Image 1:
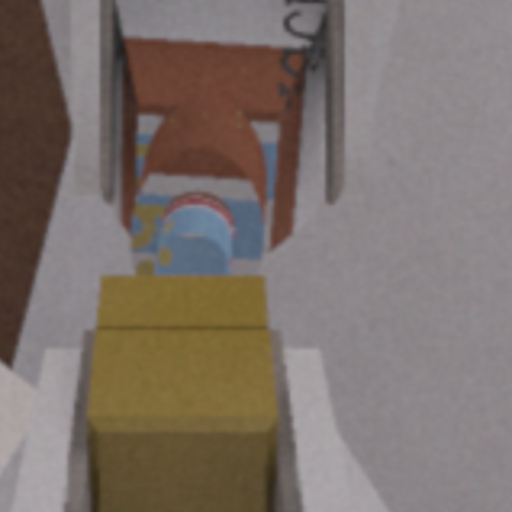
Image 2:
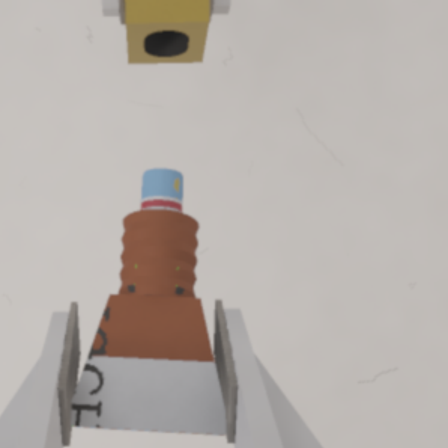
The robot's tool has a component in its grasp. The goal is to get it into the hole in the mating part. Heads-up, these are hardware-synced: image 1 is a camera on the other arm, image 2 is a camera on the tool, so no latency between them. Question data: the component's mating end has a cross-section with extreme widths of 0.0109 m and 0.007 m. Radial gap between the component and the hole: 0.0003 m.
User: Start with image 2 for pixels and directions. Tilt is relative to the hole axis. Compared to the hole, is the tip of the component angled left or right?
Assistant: Right.
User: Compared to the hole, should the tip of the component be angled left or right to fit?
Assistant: Left.
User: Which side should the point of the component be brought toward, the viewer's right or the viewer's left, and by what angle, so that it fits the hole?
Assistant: The viewer's left, 4°
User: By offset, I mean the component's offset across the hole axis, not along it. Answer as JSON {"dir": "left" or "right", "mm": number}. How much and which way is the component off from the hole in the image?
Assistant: {"dir": "left", "mm": 0.9}
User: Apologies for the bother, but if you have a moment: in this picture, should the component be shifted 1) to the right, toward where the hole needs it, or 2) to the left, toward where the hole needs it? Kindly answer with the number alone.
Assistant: 1
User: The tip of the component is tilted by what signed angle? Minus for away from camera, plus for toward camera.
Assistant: -4°
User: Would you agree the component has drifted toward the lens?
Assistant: No
